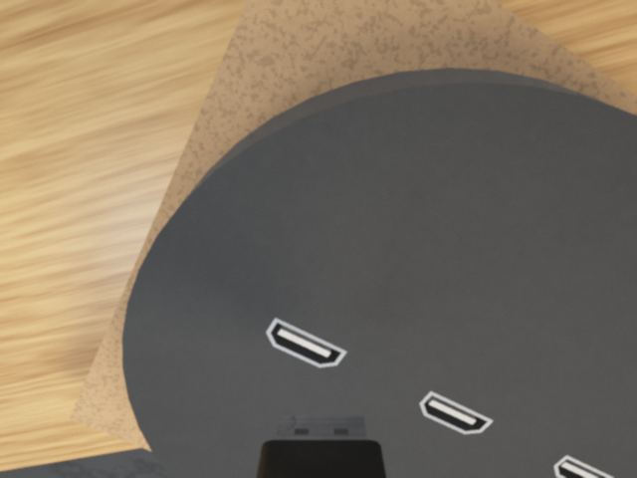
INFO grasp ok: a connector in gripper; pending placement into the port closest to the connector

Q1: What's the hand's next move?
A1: Swing the connector's rear end 12° away from the camera, pivoting on its tip. Roll it 29° clockwise, as seen from its rear end. Shift the connector 4.4 mm left and 2.1 mm towards the camera. Then slide it straight in.
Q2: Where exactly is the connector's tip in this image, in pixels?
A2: (321, 426)
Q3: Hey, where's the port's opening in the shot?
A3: (304, 345)
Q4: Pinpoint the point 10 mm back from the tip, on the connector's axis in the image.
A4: (321, 470)
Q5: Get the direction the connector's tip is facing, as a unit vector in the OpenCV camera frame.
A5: [0.00, -0.27, 0.96]
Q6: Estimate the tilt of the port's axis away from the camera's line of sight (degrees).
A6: 40°
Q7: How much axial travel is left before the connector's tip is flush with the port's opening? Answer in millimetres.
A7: 17.4 mm
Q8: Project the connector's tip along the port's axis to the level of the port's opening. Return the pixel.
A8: (325, 356)
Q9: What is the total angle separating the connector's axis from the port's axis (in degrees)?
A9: 12°
